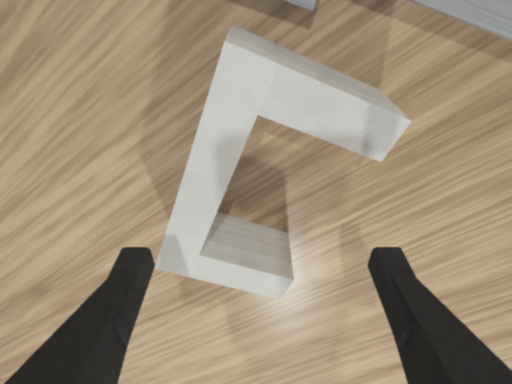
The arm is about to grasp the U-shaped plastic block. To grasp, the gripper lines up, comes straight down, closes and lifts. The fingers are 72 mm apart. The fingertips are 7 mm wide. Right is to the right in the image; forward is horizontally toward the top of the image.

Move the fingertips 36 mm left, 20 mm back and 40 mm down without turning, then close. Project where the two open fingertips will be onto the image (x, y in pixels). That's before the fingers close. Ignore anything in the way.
(109, 221) and (259, 221)

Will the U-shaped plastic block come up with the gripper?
Yes.

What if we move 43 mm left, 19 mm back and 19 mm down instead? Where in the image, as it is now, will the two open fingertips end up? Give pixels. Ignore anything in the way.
(72, 253) and (244, 253)

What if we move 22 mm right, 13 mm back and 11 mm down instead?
(223, 258) and (409, 258)

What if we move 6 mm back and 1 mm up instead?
(155, 272) and (366, 272)

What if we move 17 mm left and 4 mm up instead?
(96, 265) and (318, 265)

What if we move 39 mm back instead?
(172, 322) and (348, 322)

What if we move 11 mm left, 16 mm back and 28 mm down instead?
(152, 233) and (316, 233)

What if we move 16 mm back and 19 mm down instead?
(173, 247) and (347, 247)
